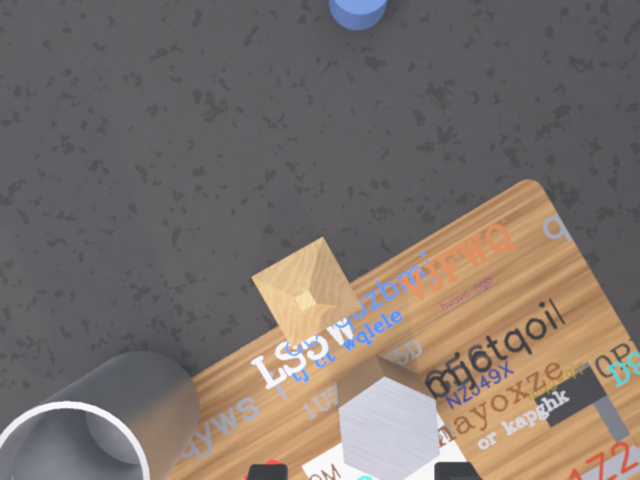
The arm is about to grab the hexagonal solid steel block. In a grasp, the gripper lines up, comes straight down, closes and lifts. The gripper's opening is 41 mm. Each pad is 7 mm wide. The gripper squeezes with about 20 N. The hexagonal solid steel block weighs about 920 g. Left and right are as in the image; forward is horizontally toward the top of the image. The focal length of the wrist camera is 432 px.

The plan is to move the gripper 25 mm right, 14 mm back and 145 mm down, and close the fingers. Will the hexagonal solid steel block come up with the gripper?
No

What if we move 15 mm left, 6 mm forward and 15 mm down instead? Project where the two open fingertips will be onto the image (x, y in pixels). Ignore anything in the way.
(243, 433) and (372, 431)

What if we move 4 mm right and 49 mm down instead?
(307, 407) and (411, 406)

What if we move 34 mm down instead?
(295, 425) and (409, 423)

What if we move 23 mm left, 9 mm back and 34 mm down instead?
(231, 448) and (345, 447)

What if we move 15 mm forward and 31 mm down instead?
(294, 386) and (411, 385)

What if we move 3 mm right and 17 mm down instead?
(300, 449) and (428, 448)

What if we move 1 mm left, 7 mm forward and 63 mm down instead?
(298, 377) and (394, 376)
